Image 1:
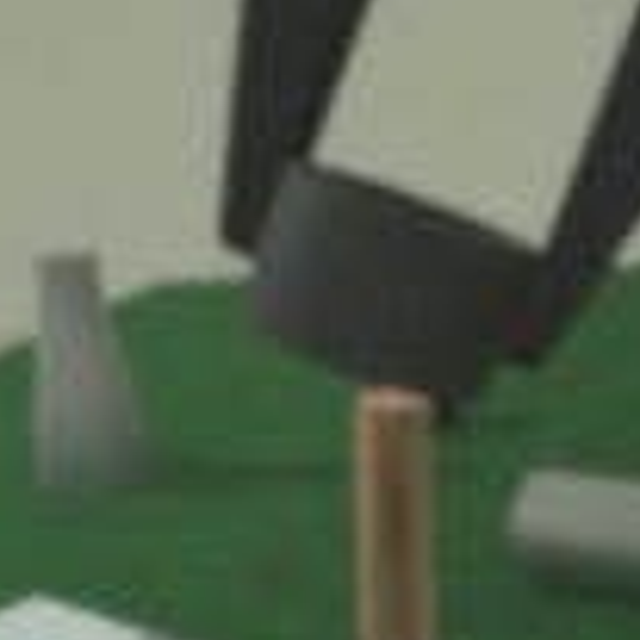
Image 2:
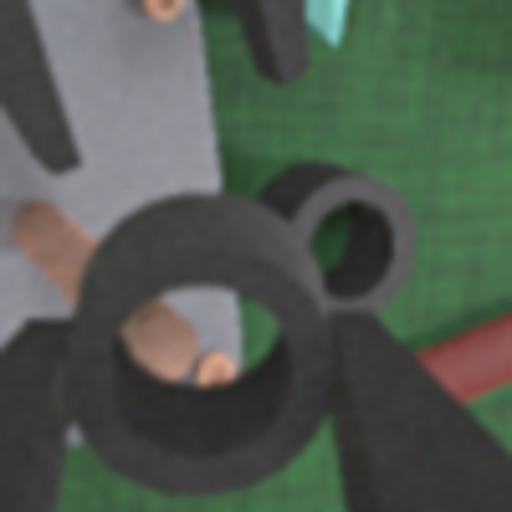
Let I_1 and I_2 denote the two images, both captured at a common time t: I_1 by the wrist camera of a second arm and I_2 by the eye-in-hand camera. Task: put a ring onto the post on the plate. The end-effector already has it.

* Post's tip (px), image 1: (393,399)
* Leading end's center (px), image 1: (361,351)
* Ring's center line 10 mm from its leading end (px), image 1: (398,251)
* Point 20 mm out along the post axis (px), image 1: (390,196)
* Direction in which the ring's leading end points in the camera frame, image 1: [-0.34, 0.91, 0.21]
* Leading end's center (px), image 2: (200,307)
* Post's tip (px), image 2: (164,348)
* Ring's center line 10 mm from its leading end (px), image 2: (200,351)
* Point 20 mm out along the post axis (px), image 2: (236,418)
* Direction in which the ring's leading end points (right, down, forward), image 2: [-0.09, -0.23, 0.97]
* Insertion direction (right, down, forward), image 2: [-0.43, -0.11, 0.89]
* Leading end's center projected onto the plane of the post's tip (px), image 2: (179,289)
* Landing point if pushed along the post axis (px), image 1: (363,415)
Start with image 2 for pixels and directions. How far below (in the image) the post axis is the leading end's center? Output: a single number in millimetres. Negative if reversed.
-6.1
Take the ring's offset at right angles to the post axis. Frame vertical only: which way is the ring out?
Toward the top
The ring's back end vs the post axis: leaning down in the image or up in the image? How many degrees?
6 deg down
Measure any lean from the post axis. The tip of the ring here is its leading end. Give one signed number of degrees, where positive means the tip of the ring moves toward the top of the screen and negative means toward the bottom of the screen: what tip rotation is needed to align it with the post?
-6
